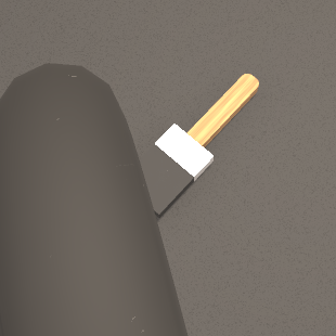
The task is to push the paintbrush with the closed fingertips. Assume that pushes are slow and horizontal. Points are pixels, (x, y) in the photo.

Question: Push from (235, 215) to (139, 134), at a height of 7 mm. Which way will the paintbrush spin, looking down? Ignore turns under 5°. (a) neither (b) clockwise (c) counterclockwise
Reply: b
